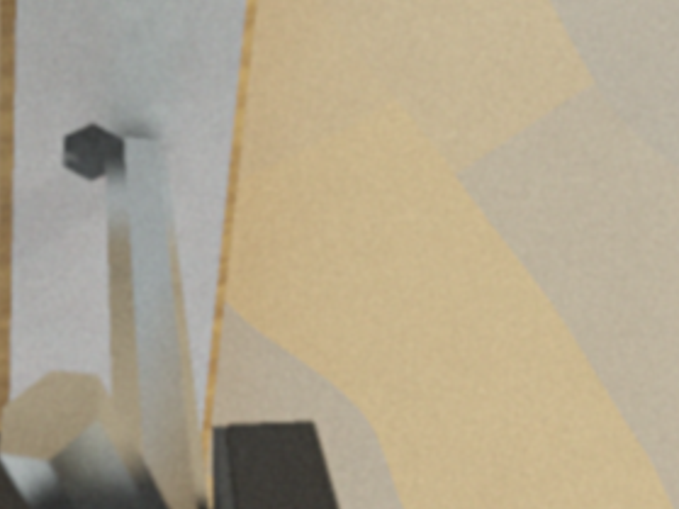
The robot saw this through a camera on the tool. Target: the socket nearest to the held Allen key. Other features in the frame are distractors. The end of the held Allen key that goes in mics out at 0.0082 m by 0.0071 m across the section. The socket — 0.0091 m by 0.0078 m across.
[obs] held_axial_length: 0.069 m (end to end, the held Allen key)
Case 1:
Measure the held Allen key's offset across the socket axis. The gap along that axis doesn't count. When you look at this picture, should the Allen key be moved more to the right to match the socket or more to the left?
left
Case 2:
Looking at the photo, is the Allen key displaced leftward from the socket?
No
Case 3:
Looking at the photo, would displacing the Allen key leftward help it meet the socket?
Yes
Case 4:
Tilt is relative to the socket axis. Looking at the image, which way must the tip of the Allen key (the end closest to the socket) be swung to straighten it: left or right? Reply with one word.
right
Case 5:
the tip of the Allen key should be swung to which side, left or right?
right
